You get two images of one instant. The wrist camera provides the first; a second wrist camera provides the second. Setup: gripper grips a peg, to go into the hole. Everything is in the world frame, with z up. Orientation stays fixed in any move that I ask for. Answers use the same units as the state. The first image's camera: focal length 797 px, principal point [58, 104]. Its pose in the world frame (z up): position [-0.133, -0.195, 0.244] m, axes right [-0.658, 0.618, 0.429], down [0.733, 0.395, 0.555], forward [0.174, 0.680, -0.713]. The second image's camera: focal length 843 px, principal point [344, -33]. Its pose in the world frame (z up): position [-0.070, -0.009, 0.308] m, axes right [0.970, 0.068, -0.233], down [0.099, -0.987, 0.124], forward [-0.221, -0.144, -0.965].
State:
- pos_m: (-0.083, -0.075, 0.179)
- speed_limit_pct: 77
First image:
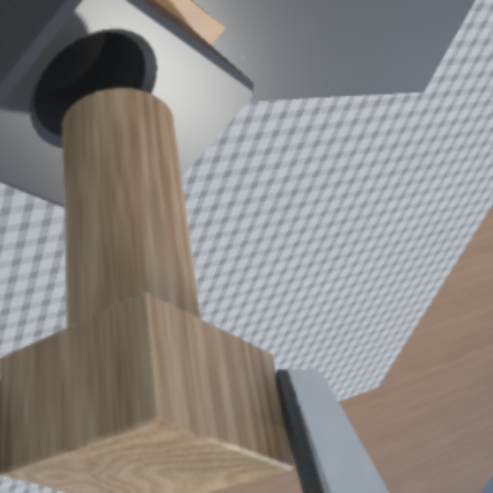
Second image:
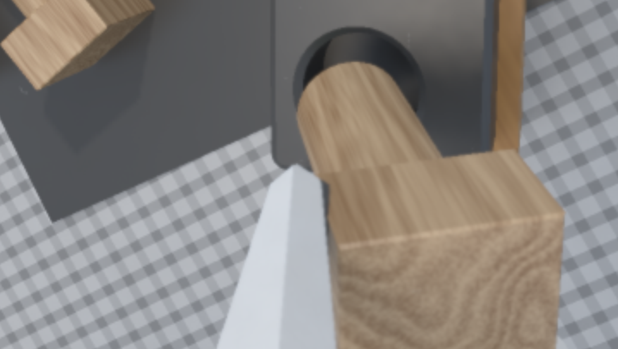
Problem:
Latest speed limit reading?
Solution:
77%
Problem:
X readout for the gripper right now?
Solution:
-0.083
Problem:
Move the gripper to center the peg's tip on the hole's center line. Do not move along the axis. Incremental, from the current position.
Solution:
(0.000, 0.000, 0.000)
